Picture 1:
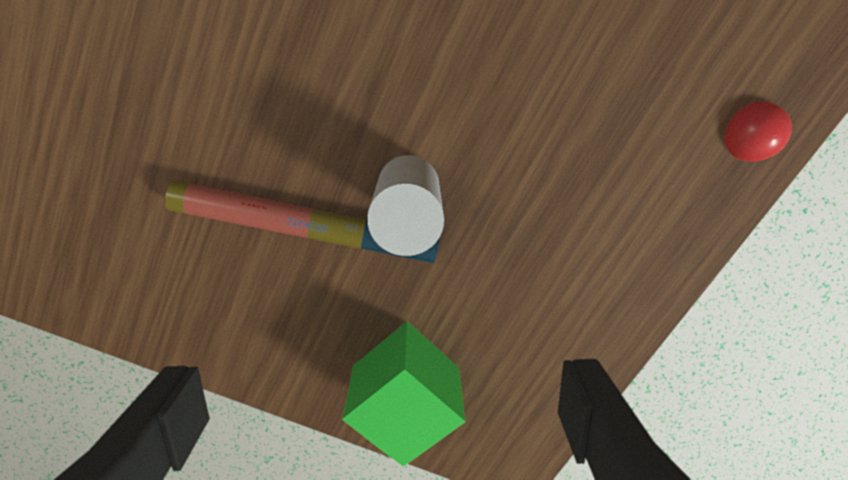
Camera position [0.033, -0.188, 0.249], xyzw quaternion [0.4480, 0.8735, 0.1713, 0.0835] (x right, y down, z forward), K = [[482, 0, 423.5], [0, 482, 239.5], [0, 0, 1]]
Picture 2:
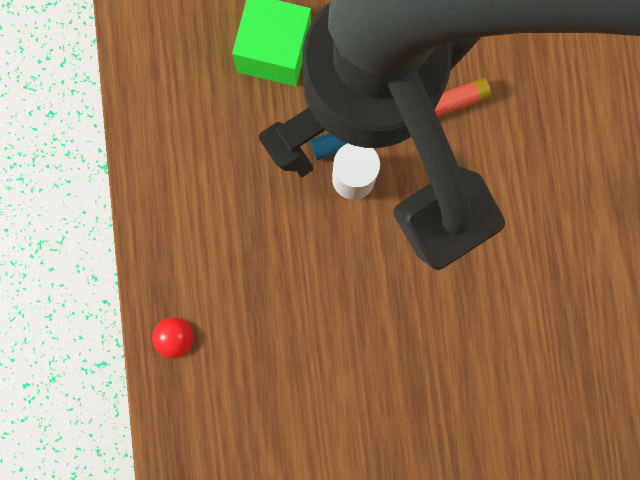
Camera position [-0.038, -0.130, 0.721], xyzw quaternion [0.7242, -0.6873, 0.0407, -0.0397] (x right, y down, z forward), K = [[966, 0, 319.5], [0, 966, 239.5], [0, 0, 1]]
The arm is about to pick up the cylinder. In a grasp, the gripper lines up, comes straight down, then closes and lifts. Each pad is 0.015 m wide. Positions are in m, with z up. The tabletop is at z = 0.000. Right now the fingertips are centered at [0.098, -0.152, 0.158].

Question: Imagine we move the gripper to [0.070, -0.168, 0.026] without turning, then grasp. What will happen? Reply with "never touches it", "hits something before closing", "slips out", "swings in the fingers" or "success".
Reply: never touches it

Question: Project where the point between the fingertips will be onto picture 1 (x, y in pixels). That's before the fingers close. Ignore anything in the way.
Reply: [408, 143]

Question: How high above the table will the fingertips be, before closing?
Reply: 0.026 m

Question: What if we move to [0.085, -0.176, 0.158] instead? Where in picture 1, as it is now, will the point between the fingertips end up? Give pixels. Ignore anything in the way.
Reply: [321, 295]

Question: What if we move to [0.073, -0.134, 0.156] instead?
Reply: [509, 347]

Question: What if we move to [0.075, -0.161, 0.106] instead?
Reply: [410, 216]

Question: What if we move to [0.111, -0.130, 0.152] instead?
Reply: [427, 446]
